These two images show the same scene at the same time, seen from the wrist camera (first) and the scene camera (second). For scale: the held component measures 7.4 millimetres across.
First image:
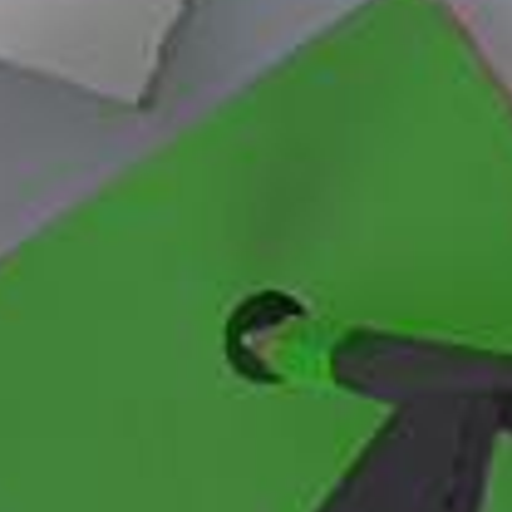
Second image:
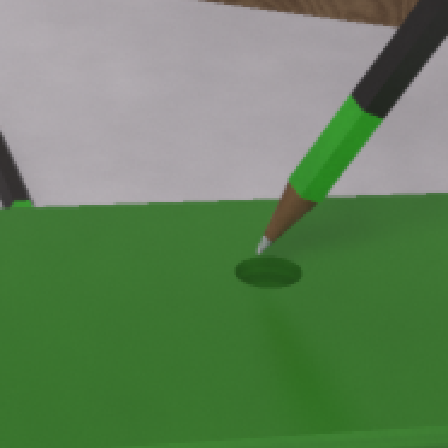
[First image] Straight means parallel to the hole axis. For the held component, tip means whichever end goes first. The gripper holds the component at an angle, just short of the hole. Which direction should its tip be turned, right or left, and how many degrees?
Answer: Right, 30 degrees
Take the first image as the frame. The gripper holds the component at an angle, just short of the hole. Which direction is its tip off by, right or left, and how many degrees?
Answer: Left, 30 degrees
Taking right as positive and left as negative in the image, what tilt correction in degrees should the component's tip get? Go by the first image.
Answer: 30°
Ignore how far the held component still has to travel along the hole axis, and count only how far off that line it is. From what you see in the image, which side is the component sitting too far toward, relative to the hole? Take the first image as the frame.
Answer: The left
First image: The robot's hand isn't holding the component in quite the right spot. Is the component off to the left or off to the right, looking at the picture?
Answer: It's off to the left.
